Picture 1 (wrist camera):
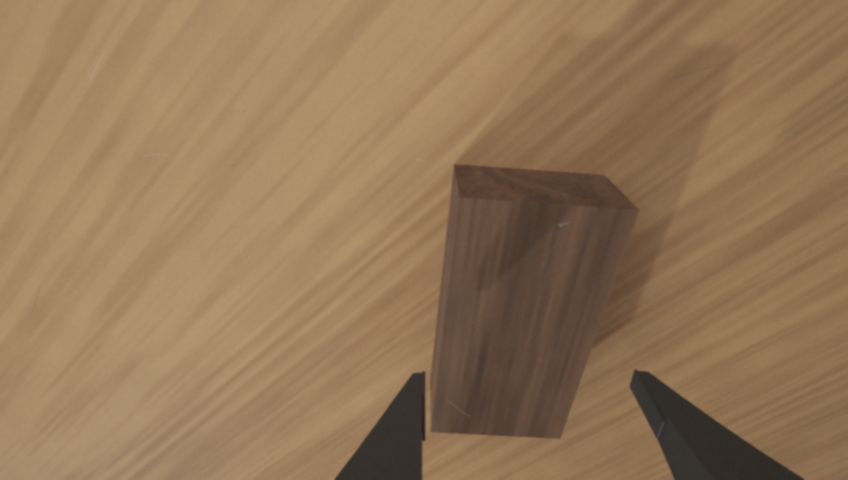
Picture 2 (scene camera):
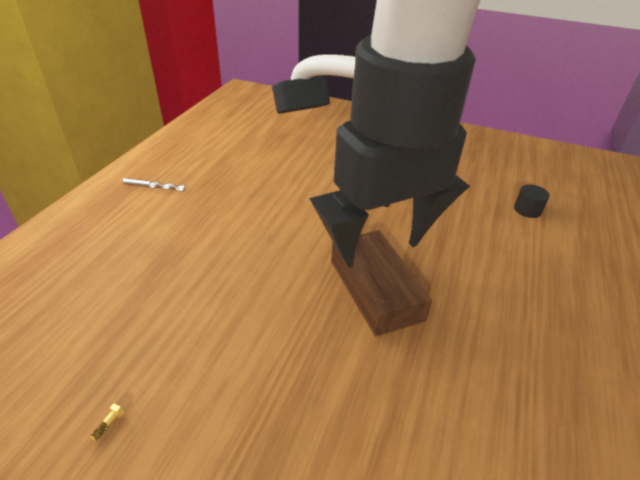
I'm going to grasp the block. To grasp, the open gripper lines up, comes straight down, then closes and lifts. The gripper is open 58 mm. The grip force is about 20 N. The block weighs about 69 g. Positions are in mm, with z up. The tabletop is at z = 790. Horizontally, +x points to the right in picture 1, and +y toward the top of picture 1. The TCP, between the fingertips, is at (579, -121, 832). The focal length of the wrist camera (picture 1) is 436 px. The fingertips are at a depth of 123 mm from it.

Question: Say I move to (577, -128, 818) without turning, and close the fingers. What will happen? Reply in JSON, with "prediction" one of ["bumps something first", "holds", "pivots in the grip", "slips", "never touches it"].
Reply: {"prediction": "never touches it"}

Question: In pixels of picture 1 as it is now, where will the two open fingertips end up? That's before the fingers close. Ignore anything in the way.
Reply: (420, 361) and (603, 360)

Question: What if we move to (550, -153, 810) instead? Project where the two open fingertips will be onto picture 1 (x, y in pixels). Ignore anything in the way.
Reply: (347, 394) and (507, 393)

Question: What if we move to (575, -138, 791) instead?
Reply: (414, 329) and (566, 327)

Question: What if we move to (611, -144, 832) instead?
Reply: (531, 433) and (720, 431)
